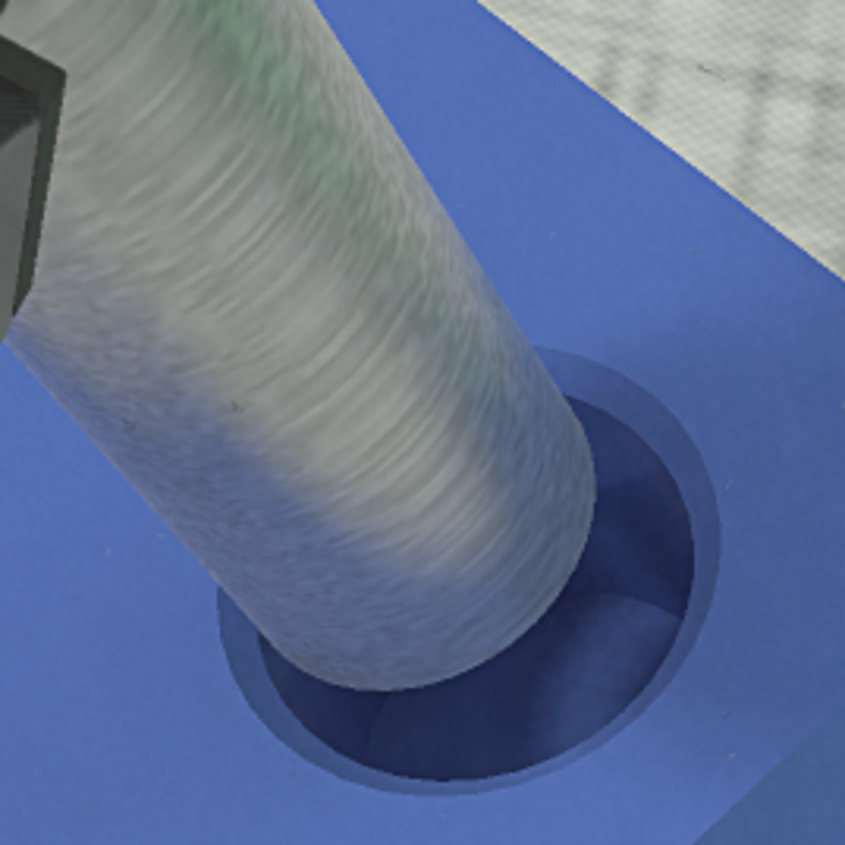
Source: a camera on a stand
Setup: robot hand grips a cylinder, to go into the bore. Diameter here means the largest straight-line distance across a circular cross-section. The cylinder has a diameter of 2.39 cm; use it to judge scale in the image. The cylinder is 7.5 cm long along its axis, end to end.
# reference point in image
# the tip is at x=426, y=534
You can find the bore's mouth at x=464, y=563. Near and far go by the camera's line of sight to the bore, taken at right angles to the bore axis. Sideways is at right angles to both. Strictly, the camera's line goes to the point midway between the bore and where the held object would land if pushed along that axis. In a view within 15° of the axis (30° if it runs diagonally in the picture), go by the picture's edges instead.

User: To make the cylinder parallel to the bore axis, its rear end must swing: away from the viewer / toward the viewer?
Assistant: toward
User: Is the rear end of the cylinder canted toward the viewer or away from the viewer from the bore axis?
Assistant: away
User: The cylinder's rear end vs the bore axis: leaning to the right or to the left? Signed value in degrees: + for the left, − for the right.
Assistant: 7
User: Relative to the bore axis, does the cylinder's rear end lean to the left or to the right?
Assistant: left
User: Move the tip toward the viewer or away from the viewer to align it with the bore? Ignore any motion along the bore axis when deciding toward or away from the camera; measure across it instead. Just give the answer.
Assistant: toward
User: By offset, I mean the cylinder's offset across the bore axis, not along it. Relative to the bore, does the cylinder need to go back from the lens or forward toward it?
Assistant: Forward toward the lens, 0.8 mm.
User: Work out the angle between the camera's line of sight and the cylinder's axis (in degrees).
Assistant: 37°
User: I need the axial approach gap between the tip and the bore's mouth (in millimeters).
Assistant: 3.7 mm
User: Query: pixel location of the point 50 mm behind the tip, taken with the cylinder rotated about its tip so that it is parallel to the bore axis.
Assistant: x=196, y=34
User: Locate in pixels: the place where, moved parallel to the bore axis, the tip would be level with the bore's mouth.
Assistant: x=439, y=563
